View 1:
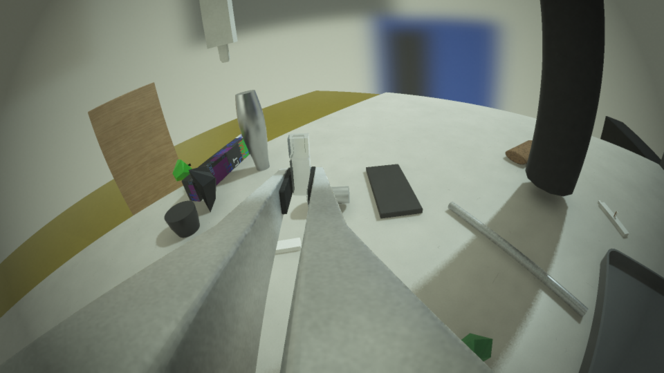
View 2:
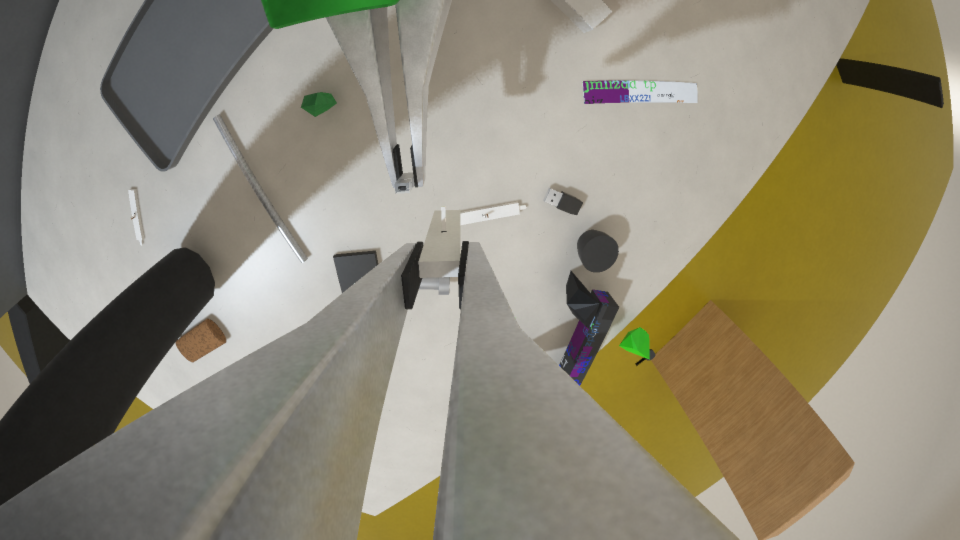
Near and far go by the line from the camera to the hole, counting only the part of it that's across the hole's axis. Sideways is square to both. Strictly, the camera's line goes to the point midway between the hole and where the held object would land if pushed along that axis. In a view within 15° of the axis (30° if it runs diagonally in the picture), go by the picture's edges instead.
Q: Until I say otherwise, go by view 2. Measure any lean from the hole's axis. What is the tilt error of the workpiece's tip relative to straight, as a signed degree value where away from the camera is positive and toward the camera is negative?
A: +6°
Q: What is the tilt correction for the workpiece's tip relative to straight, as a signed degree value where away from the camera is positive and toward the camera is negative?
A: -6°
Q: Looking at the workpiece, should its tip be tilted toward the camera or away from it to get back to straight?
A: toward
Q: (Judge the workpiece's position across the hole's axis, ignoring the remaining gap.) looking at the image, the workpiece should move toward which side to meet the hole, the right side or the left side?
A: the left side
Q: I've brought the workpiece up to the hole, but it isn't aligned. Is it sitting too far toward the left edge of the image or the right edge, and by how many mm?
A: The right edge, 23 mm
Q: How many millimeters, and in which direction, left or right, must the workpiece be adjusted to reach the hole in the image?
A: 23 mm, left
